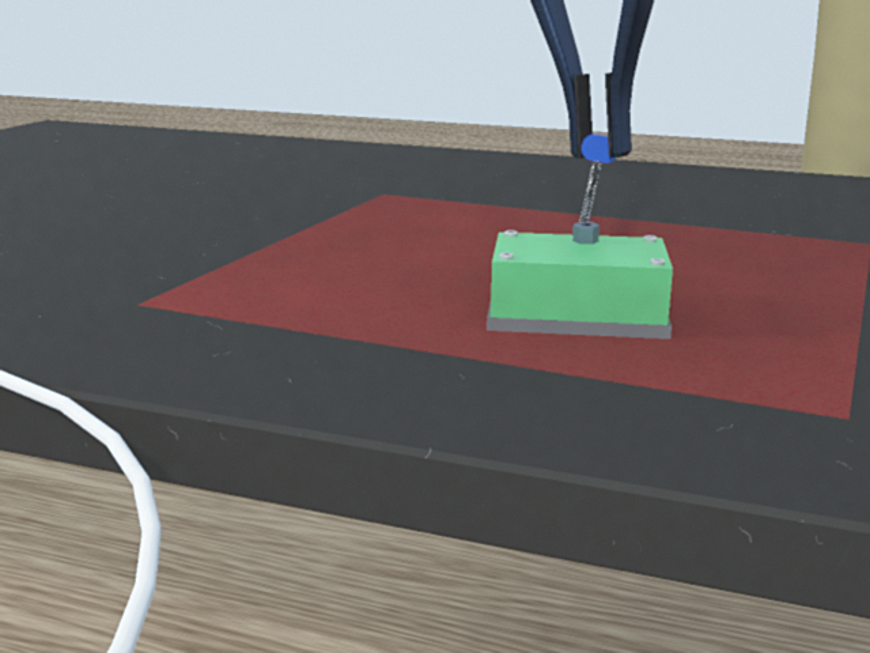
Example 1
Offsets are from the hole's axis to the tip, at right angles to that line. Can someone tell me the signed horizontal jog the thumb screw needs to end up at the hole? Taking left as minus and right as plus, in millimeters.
+1.2 mm
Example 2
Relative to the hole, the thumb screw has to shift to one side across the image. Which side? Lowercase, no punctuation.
right
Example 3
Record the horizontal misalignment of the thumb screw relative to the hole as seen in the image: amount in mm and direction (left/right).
1.2 mm left
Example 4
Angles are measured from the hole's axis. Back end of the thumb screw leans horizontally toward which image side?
Right
